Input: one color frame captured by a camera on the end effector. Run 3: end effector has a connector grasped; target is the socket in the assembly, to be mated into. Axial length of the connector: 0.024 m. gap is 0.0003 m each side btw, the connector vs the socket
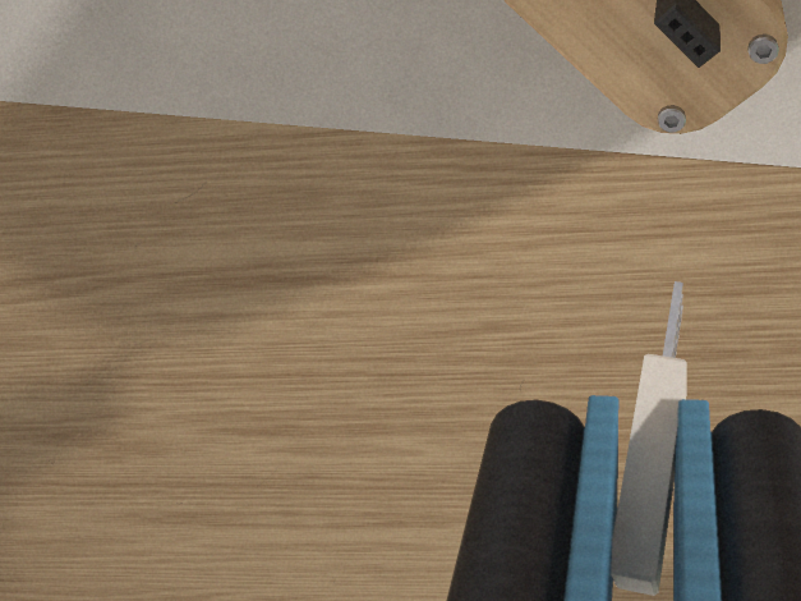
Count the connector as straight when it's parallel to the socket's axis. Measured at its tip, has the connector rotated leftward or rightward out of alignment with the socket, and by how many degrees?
Rightward, 6°
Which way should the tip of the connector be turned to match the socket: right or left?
Left
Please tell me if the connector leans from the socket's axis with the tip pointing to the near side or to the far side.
Near side
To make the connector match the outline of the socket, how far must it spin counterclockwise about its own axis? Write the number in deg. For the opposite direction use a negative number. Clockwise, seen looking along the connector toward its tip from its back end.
44
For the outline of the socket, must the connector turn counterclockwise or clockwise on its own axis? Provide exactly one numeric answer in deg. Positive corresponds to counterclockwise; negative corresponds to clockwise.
44
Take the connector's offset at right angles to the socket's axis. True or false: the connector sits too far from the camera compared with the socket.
True
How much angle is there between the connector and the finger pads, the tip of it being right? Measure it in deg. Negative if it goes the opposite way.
8
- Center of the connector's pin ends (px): (678, 295)
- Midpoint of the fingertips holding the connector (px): (646, 454)
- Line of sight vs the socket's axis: 26°
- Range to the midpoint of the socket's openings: 11.7 cm
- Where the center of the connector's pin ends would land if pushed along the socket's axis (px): (688, 62)
